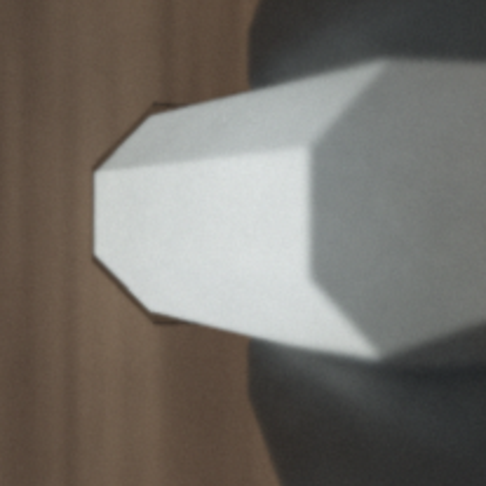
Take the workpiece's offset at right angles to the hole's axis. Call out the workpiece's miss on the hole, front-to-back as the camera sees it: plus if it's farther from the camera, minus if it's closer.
-1.0 mm
